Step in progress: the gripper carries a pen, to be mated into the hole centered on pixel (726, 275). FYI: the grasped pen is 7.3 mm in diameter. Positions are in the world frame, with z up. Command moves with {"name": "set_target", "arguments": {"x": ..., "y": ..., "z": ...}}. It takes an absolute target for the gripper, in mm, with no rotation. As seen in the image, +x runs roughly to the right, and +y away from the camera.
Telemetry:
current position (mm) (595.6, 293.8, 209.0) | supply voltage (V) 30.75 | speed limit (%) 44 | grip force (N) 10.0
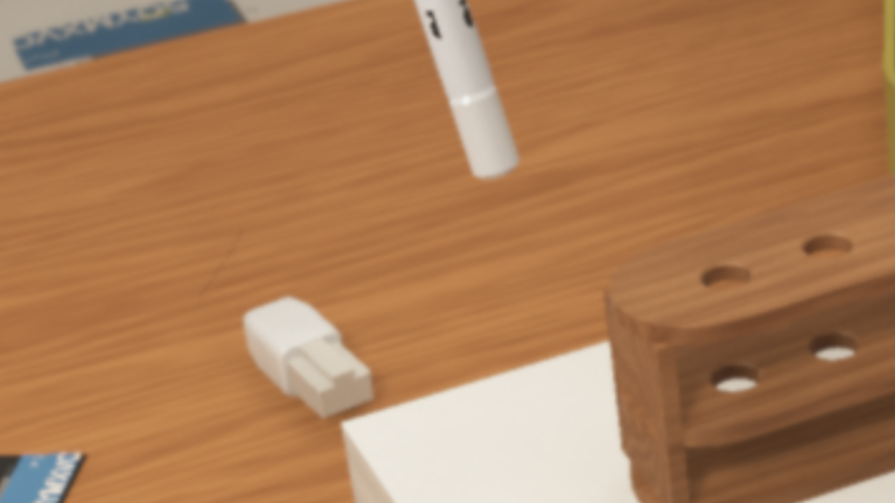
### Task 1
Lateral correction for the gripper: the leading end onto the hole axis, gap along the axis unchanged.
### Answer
{"name": "set_target", "arguments": {"x": 629.9, "y": 313.0, "z": 209.0}}

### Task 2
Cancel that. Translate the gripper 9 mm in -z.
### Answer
{"name": "set_target", "arguments": {"x": 595.6, "y": 293.8, "z": 200.0}}
